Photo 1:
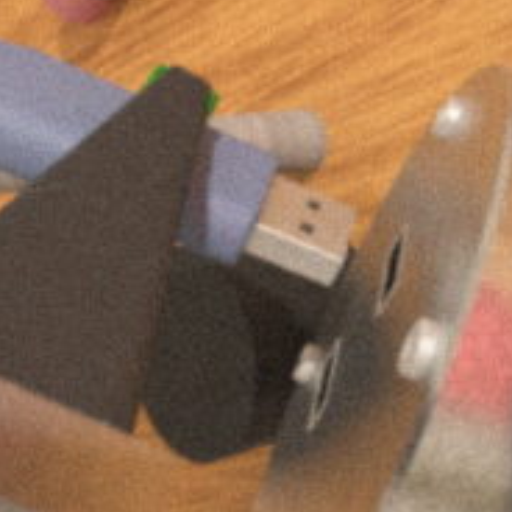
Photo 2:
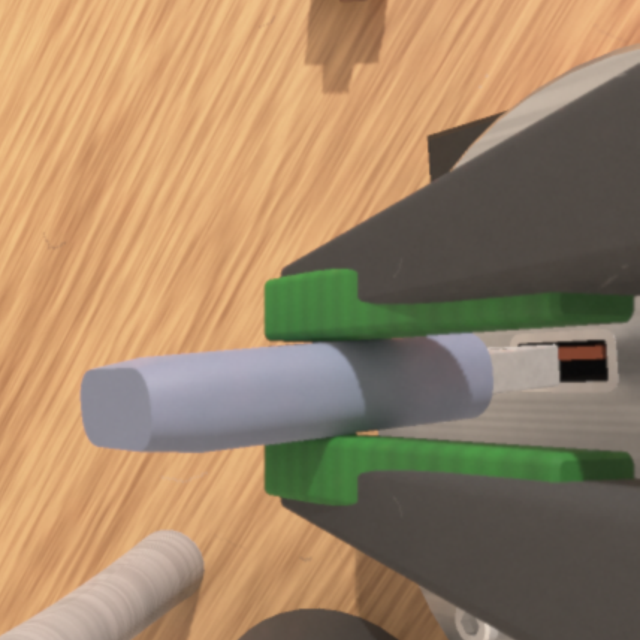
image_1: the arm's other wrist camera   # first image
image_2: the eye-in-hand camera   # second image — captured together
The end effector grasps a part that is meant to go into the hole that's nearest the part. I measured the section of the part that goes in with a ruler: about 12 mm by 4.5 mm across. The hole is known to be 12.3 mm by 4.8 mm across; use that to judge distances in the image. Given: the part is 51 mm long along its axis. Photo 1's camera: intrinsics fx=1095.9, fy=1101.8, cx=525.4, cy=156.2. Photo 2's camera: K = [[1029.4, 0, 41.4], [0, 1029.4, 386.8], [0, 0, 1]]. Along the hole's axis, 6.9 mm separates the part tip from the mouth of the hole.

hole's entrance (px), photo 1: (392, 267)
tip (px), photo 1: (344, 247)
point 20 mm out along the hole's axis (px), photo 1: (249, 206)
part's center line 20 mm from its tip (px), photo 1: (197, 184)
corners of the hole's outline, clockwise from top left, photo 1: (404, 228), (395, 283), (379, 310), (389, 253)
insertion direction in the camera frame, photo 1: [0.88, 0.41, 0.24]
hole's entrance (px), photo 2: (561, 361)
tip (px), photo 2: (515, 366)
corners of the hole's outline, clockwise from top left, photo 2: (517, 343), (606, 338), (609, 382), (519, 382)
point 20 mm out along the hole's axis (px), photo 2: (424, 376)
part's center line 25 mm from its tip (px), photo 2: (334, 385)
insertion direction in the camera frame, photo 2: [0.93, -0.09, 0.37]
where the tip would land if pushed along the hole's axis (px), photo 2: (561, 361)
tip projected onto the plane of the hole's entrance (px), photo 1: (392, 267)

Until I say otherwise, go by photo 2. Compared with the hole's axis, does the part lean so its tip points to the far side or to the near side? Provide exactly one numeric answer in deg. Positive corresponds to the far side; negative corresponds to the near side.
0

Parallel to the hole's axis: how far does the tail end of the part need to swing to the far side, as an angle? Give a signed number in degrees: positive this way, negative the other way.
0
